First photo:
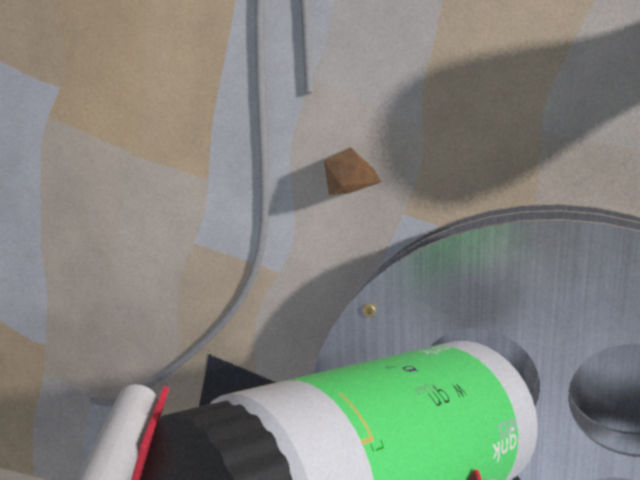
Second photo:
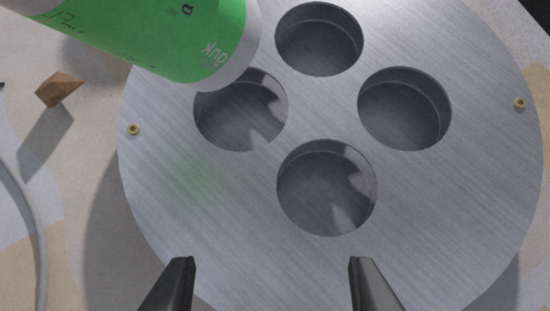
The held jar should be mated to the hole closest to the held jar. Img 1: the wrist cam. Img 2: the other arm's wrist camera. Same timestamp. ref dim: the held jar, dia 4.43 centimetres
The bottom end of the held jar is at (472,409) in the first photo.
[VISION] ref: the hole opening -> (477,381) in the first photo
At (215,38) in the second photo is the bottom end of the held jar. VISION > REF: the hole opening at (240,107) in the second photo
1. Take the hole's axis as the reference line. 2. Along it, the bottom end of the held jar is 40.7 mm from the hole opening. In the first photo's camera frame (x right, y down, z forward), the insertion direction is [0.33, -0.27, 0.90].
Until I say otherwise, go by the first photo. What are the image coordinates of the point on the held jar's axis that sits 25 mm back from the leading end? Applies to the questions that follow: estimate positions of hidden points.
(426,428)
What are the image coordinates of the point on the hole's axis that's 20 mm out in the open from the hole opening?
(473,409)
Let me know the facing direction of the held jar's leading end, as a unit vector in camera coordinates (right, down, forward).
[0.72, -0.01, 0.69]
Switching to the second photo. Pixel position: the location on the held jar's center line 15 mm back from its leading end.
(191,23)
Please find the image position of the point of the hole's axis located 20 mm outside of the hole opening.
(238,86)
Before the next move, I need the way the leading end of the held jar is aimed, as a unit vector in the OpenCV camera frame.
[0.45, 0.14, 0.88]
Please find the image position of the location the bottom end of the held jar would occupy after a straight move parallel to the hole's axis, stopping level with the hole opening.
(224,89)
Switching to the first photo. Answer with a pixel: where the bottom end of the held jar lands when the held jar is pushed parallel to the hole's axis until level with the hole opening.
(481,353)
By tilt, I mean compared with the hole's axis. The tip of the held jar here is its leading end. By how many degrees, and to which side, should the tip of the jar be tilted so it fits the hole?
28° to the left
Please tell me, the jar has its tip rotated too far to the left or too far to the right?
Too far to the right.
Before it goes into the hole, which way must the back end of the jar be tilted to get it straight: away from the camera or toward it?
The back end must be tilted 10° away from the camera.
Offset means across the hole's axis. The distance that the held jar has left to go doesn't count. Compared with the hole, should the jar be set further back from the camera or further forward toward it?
Further back
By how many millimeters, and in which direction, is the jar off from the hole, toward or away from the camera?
12.6 mm toward the camera
